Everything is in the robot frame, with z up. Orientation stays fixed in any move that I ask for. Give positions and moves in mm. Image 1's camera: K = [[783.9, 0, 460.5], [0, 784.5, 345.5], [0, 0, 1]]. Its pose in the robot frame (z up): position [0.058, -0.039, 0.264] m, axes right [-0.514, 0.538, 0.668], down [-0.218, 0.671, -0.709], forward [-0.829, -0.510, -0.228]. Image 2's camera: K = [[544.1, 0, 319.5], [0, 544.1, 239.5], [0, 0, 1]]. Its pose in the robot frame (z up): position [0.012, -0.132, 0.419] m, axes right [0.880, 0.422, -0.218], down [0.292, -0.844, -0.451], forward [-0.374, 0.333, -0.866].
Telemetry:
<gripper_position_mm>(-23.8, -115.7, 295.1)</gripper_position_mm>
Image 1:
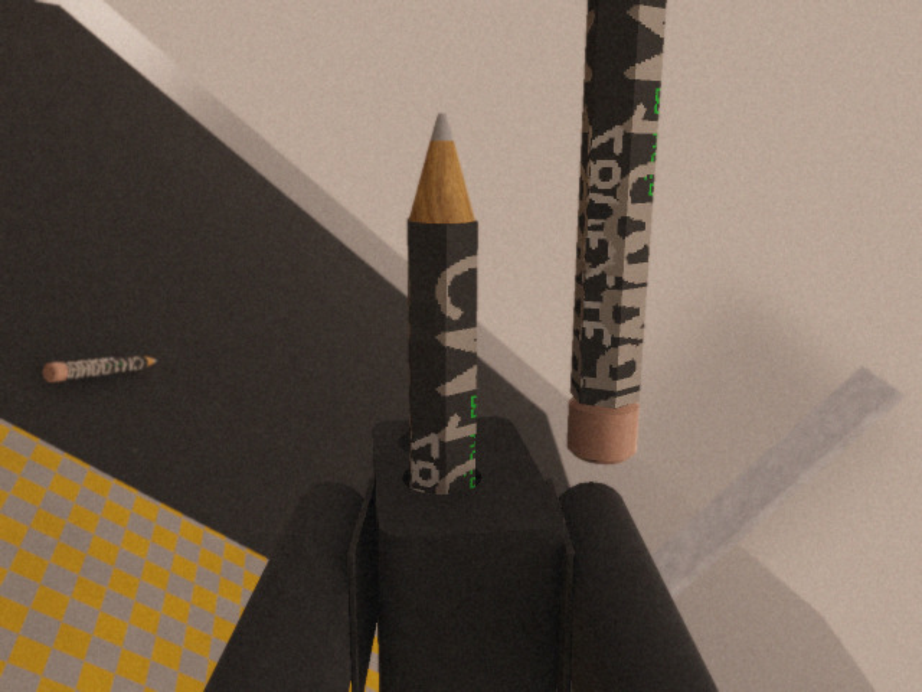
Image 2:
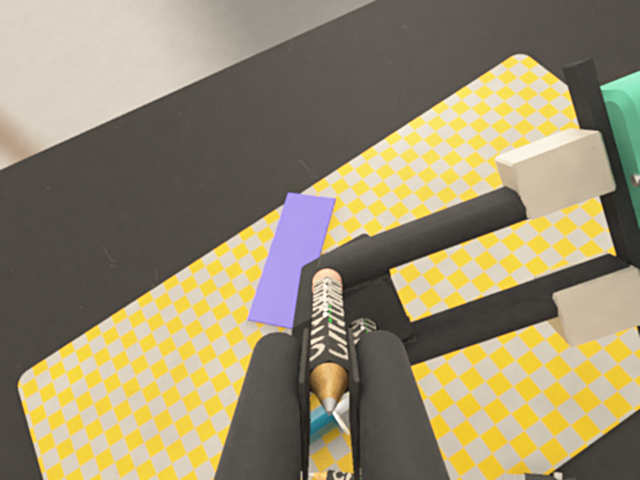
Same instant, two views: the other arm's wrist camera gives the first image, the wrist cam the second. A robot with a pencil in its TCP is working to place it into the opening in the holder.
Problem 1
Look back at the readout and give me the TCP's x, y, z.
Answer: (-23.8, -115.7, 295.1)
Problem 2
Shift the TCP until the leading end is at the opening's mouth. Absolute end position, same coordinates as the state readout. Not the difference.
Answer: (-17.6, -134.5, 276.4)
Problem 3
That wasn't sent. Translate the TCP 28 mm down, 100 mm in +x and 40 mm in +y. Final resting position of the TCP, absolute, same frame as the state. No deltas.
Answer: (76.2, -75.7, 267.1)
